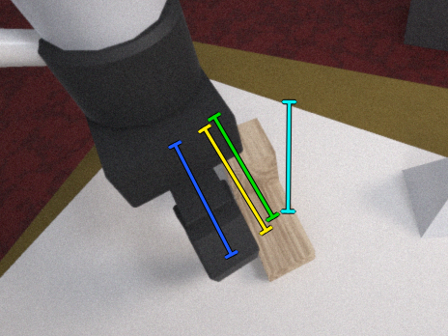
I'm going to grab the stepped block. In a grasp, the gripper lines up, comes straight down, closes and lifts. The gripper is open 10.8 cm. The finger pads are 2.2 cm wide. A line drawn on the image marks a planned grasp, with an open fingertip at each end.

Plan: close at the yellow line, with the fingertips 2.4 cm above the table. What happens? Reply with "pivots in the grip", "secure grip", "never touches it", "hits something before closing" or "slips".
secure grip
